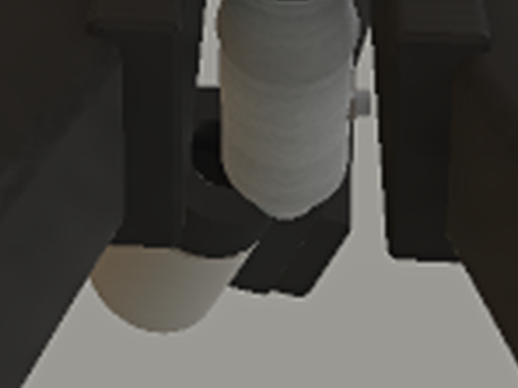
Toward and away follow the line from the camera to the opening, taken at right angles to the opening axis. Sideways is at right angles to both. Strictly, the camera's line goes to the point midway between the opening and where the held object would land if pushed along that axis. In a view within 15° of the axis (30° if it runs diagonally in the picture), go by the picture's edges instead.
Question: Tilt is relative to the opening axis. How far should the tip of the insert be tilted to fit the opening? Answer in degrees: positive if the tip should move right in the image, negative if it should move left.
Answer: -18°
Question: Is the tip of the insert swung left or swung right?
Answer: It's swung right.
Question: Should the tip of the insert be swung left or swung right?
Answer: It should be swung left.
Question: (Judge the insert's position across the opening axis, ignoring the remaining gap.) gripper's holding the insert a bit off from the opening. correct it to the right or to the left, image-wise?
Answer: to the left
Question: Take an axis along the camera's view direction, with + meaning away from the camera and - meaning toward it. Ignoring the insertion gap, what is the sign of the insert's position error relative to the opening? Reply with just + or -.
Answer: -
